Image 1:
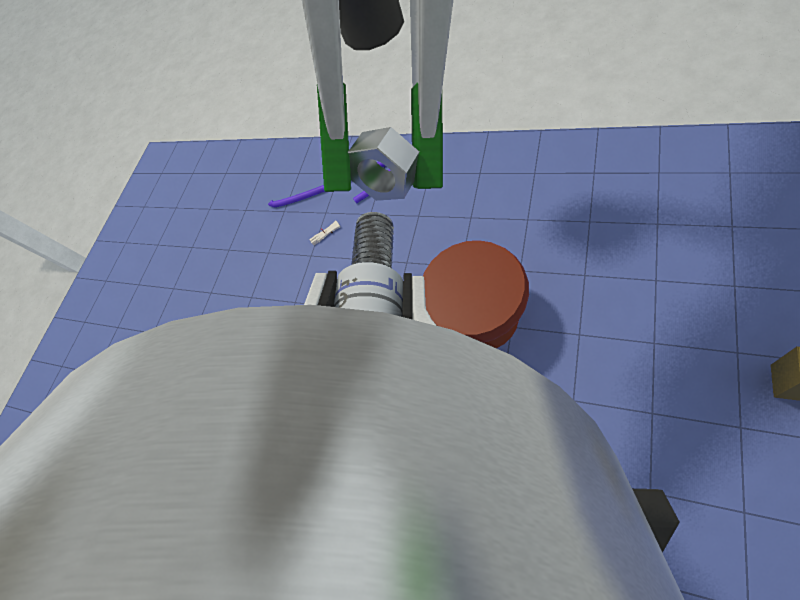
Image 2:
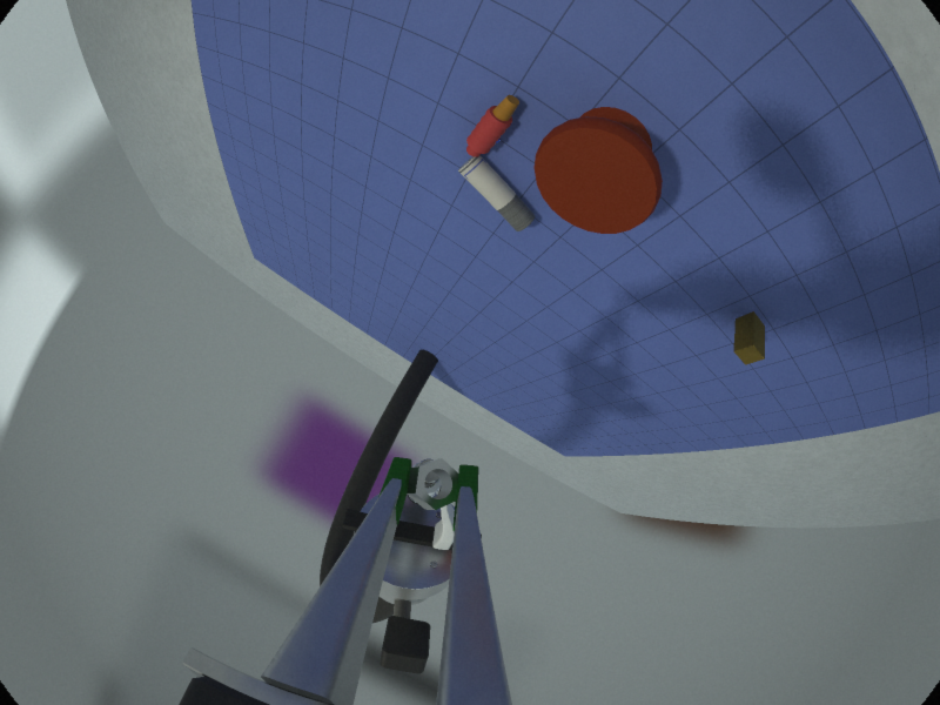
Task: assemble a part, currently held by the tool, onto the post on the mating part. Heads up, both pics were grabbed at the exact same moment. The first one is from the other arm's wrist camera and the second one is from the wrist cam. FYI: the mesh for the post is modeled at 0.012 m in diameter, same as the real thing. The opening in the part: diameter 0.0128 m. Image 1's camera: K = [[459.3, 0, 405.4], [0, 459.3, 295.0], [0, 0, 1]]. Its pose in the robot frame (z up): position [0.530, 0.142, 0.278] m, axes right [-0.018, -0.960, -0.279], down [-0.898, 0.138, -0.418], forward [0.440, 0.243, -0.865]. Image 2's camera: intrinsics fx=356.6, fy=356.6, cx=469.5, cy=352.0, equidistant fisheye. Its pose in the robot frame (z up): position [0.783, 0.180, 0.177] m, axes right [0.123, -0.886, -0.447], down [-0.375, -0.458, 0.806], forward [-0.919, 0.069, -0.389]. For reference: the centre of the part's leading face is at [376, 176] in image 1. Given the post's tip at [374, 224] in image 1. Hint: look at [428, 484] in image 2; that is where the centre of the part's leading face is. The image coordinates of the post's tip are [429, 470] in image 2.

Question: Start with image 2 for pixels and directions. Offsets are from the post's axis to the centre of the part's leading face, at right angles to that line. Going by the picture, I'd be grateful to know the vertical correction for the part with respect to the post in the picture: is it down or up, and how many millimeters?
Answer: Up, 8.6 mm
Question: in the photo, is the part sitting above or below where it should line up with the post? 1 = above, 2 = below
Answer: 2
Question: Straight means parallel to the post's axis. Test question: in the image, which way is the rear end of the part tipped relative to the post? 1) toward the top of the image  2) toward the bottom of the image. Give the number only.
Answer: 2
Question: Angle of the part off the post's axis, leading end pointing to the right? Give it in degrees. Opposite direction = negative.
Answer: -21
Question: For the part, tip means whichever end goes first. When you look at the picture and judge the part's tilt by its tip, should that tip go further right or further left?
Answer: The tip should go further right.
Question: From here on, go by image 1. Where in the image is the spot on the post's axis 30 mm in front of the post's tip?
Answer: [379, 159]
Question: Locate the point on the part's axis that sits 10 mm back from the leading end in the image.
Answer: [389, 156]
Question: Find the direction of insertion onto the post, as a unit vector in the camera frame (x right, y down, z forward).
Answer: [-0.02, 0.83, -0.55]
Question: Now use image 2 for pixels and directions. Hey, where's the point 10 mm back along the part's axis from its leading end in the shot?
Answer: [438, 484]
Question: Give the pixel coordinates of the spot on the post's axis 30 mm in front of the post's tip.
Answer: [435, 457]
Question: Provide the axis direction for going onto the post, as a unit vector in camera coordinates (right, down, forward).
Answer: [-0.18, 0.48, 0.86]
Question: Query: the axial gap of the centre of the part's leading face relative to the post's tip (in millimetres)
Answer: 11.8
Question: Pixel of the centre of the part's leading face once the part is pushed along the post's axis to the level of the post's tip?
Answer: [426, 488]
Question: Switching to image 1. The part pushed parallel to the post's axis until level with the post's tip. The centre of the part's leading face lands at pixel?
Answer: [374, 204]
